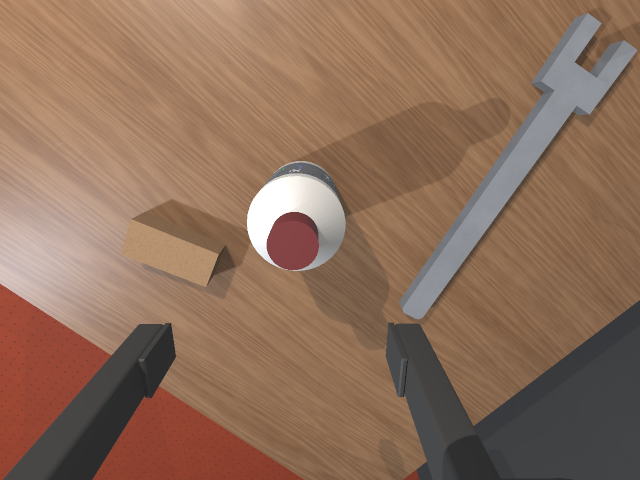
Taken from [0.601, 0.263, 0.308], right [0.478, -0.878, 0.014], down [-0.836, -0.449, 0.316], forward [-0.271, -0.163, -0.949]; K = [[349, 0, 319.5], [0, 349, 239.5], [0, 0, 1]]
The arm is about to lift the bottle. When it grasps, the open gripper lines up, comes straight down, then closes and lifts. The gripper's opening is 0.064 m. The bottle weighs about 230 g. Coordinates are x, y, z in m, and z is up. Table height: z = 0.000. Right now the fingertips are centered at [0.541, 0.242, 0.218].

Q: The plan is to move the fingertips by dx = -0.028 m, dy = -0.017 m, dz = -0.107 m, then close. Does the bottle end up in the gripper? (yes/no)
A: no

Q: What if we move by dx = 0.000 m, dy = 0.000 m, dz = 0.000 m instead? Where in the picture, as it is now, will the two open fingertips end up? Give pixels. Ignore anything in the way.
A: [174, 339] and [386, 339]

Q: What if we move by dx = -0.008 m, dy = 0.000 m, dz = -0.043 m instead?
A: [206, 294] and [357, 294]

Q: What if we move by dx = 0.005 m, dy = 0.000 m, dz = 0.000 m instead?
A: [180, 326] and [395, 326]
